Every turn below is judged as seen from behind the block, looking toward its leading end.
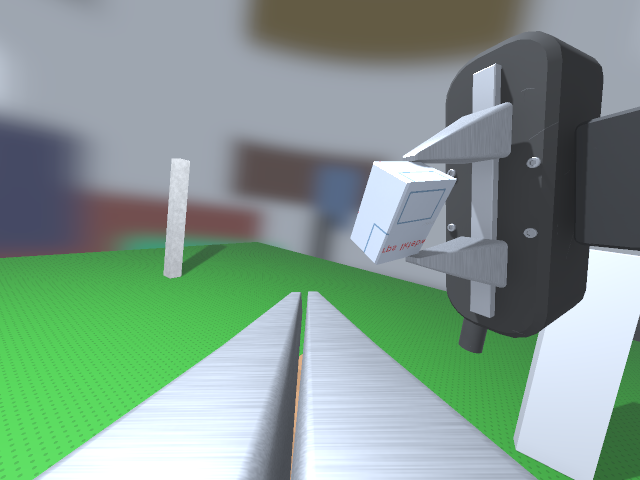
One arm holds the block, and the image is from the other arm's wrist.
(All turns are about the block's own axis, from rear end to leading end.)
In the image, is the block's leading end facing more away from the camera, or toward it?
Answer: toward

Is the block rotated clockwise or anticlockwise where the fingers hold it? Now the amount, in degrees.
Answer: anticlockwise, 29°
